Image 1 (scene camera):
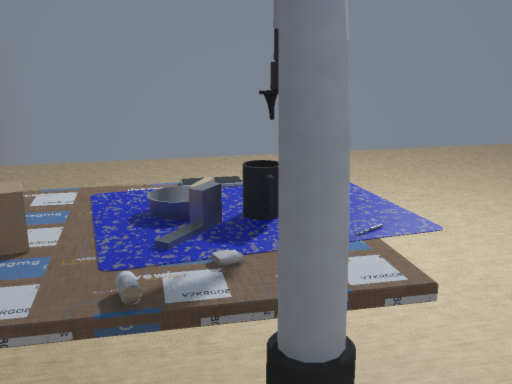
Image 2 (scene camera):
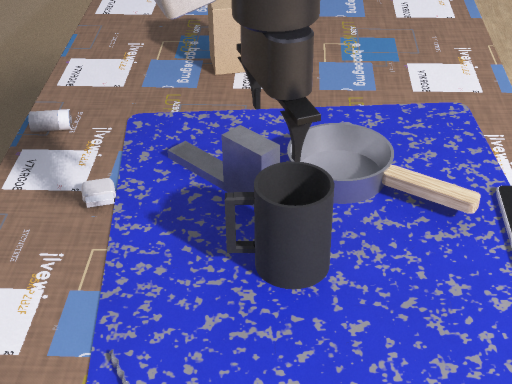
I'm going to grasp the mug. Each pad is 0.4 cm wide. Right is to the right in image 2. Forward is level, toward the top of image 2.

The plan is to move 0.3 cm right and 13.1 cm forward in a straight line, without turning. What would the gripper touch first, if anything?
Nothing
